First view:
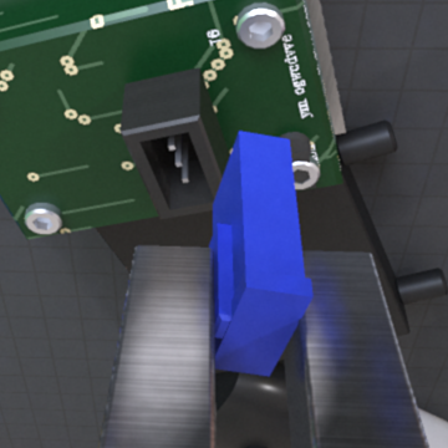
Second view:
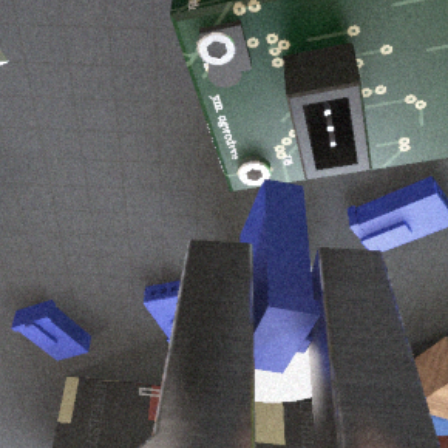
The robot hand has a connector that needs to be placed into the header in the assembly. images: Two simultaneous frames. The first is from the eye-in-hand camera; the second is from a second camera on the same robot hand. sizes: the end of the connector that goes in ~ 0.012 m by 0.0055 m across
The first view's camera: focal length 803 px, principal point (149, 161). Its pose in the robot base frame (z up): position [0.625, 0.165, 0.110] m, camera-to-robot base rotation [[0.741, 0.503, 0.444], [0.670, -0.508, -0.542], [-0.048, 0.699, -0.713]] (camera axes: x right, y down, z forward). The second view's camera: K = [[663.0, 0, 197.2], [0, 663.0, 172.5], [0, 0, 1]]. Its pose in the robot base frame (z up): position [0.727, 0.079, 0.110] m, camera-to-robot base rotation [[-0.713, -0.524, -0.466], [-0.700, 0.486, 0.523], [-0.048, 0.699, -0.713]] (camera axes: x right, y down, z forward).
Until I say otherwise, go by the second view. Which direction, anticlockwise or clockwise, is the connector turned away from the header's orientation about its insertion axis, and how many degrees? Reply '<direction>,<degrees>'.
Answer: clockwise,28
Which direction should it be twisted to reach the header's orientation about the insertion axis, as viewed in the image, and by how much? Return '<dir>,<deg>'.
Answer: counterclockwise,28
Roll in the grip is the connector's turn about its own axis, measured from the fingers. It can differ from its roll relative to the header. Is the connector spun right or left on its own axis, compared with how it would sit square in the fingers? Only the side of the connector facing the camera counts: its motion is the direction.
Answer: right
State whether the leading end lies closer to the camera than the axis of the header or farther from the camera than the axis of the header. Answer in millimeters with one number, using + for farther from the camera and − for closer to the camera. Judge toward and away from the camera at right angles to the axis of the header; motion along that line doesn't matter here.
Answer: 6
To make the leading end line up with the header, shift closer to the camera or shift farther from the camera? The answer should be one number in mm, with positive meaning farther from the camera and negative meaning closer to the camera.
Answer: -6
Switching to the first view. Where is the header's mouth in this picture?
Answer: (178, 172)
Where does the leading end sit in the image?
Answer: (249, 172)
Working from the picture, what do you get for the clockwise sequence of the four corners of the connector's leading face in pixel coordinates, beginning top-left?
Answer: (239, 129), (289, 137), (258, 211), (212, 203)
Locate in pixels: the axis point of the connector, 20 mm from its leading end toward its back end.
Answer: (257, 323)
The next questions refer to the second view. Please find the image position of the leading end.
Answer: (270, 209)
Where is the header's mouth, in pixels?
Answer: (331, 135)
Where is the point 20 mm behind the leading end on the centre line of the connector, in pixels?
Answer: (275, 333)
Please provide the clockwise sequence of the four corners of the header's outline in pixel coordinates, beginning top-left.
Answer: (302, 105), (348, 96), (358, 164), (315, 170)
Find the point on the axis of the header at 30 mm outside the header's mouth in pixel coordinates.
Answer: (358, 318)
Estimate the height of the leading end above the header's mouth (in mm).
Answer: 7 mm
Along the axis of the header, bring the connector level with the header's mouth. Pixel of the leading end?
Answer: (269, 172)
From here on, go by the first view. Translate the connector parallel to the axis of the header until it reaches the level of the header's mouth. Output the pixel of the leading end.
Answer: (246, 127)
